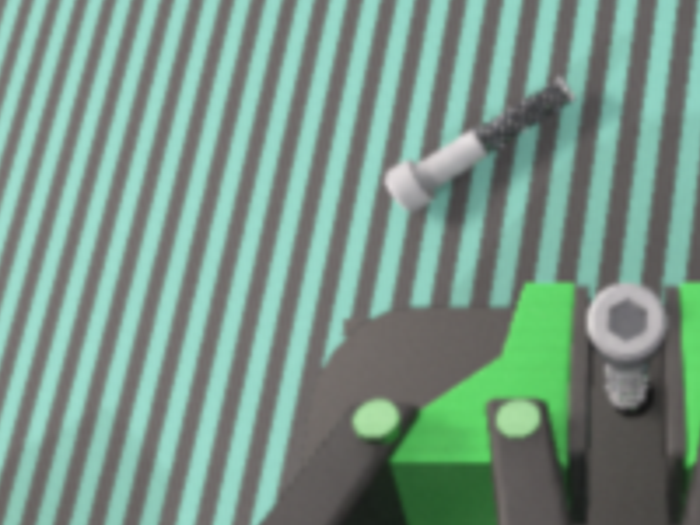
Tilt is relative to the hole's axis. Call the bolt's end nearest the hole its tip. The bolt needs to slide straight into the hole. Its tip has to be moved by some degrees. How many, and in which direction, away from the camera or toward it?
13 degrees, toward the camera.
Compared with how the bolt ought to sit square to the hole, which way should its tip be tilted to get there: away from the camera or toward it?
Toward it
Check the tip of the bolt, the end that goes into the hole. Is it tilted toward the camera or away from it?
Away from it
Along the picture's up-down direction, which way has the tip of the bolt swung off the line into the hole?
Downward
